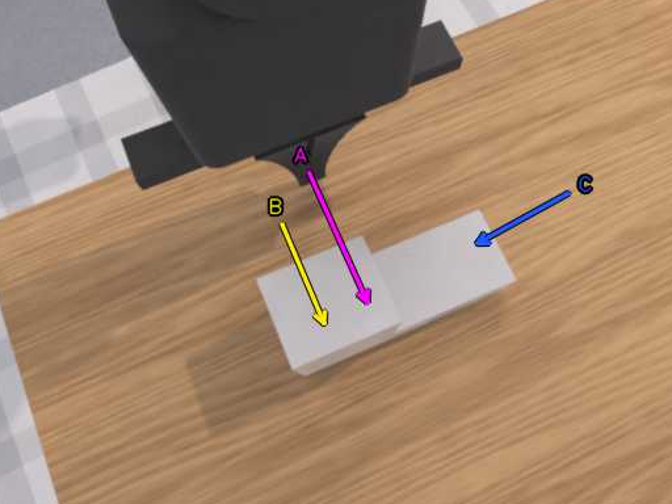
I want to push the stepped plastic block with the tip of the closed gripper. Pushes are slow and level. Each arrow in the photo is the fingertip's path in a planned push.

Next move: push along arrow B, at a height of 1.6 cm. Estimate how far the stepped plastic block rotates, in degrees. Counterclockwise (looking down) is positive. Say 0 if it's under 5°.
22
